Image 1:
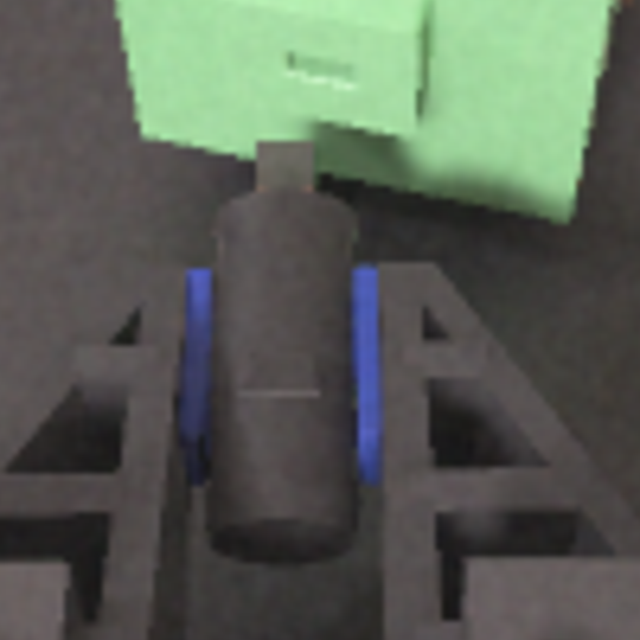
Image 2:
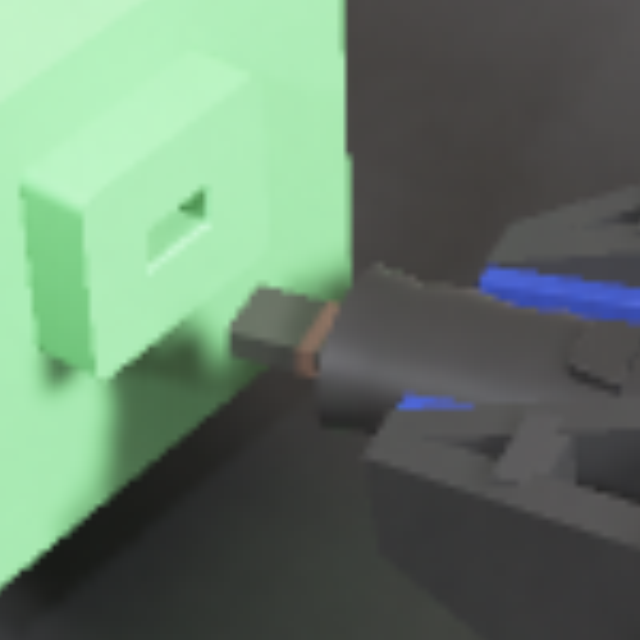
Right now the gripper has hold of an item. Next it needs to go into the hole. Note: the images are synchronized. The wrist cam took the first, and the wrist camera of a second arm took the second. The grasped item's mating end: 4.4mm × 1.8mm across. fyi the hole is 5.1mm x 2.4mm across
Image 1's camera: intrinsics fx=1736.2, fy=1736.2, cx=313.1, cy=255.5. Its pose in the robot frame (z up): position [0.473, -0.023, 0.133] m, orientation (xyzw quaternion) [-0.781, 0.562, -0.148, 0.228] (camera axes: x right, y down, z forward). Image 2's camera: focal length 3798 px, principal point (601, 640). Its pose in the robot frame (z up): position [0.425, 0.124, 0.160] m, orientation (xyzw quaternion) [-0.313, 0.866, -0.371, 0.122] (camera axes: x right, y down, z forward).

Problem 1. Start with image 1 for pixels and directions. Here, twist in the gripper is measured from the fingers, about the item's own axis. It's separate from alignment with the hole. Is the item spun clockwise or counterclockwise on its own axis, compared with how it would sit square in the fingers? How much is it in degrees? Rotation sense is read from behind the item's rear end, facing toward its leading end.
0.0°
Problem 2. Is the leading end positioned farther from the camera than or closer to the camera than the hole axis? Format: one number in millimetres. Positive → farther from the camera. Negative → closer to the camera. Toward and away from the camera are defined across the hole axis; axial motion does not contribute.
3
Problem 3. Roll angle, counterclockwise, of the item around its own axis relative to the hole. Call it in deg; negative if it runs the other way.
0.0
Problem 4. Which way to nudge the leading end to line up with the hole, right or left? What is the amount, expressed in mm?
1 mm right
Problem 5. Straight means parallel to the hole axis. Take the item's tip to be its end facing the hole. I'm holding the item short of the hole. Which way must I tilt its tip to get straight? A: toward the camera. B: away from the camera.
A
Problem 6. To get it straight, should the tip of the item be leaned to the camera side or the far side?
Lean it 3.9° to the camera side.
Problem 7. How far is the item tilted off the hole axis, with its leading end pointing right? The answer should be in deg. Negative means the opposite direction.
-14.2
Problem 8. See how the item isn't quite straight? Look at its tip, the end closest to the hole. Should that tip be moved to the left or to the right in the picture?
Right
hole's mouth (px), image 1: (318, 70)
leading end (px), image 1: (286, 147)
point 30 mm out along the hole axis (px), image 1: (205, 414)
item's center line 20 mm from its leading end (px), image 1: (283, 379)
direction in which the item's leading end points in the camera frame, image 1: [0.00, -0.85, 0.53]
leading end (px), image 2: (242, 319)
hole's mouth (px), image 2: (179, 228)
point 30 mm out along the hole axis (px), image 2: (615, 437)
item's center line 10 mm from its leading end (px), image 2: (406, 360)
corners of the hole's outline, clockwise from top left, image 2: (148, 233), (206, 189), (208, 223), (151, 267)
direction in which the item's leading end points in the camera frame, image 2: [-0.94, -0.25, 0.25]
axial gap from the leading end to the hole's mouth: 5 mm
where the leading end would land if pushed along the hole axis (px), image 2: (168, 283)
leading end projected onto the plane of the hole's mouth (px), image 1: (304, 92)
